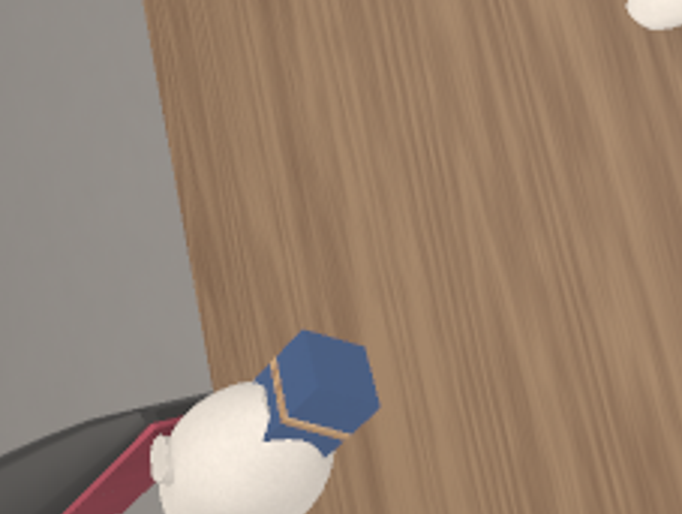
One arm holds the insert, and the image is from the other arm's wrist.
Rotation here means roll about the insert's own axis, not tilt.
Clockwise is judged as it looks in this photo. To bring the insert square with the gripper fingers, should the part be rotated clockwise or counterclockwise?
counterclockwise
